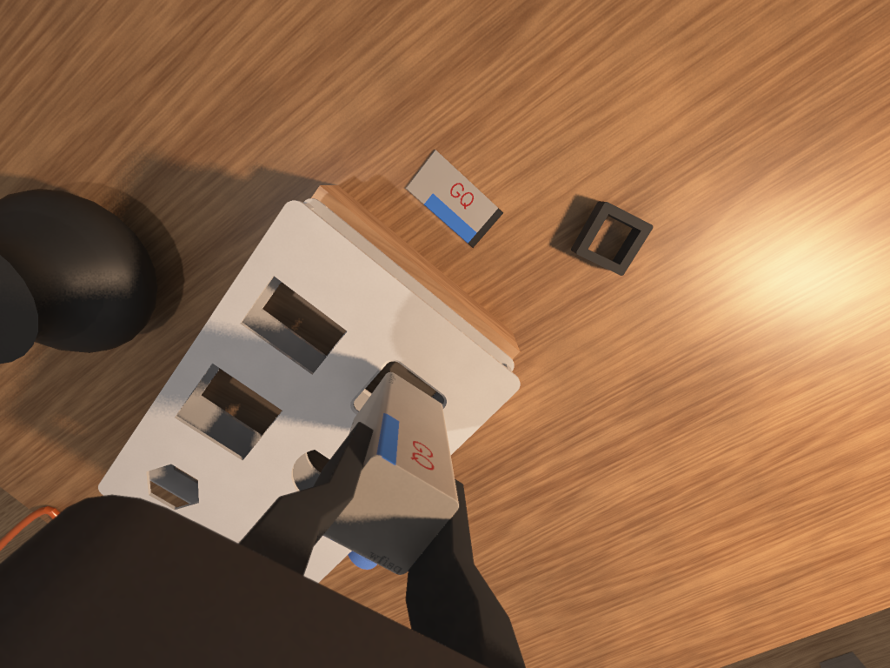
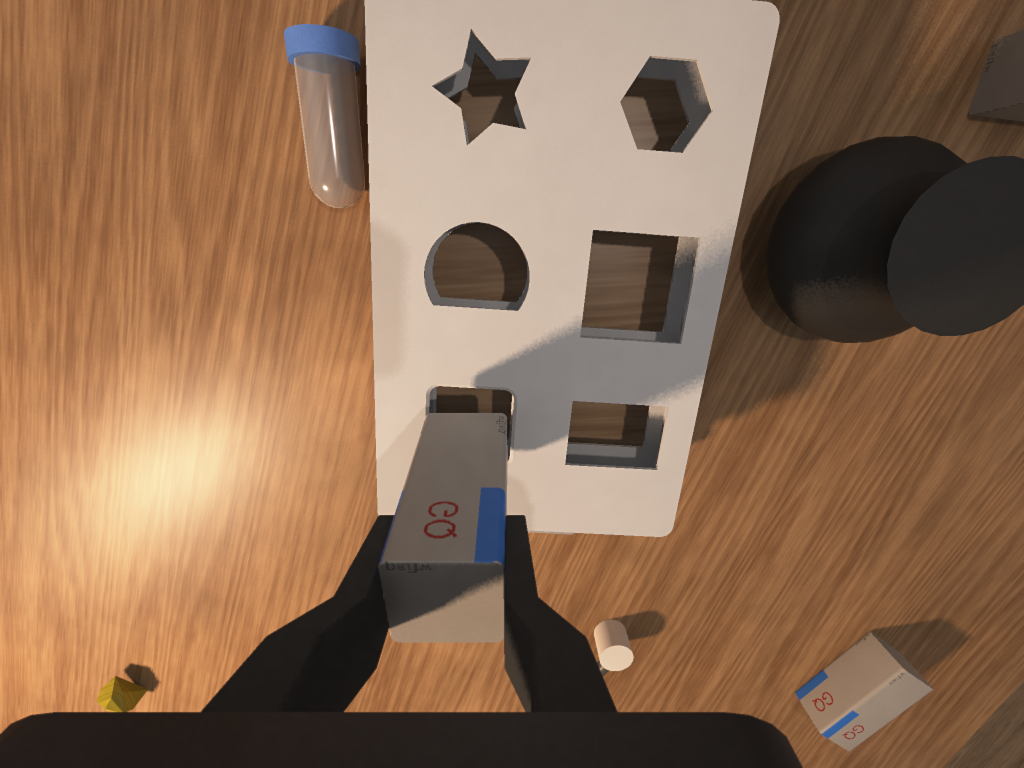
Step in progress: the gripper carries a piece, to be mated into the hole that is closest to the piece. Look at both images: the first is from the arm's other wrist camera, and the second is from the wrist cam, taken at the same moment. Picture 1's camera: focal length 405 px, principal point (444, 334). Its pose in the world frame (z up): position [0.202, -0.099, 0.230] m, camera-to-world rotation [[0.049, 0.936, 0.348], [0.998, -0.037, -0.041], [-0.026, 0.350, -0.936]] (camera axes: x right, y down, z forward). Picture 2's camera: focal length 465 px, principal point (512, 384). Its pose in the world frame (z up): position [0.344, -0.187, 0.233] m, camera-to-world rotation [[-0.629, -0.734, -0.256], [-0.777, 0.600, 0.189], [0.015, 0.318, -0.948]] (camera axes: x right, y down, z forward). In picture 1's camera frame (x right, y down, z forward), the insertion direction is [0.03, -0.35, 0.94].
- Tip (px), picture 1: (398, 413)
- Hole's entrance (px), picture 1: (398, 403)
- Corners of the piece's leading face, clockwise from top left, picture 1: (389, 369), (444, 405), (406, 455), (351, 422)
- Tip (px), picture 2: (467, 446)
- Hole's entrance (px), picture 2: (470, 428)
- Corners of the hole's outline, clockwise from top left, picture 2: (429, 386), (514, 391), (509, 467), (428, 462)
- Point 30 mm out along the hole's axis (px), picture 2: (463, 465)
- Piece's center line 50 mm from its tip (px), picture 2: (452, 552)
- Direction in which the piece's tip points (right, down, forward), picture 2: [0.00, -0.46, 0.89]
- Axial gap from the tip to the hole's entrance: 11.4 mm
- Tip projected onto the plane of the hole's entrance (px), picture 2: (470, 433)
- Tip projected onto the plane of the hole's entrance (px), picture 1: (401, 400)
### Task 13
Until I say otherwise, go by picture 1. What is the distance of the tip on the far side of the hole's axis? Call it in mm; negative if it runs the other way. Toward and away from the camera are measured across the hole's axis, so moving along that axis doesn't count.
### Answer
-2.1
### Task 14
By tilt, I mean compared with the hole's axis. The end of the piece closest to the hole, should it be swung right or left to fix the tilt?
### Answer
It should be swung right.
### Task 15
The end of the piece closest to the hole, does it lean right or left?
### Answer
It leans left.
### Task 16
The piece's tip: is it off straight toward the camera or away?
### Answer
Away, by 8°.
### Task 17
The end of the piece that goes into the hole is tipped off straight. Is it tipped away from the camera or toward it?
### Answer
away
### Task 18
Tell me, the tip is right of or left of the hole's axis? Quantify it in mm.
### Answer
Right, 1.1 mm
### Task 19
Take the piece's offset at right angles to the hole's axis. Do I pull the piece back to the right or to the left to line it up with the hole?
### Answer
left
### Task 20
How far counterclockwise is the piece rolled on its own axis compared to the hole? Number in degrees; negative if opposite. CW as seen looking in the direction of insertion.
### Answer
4
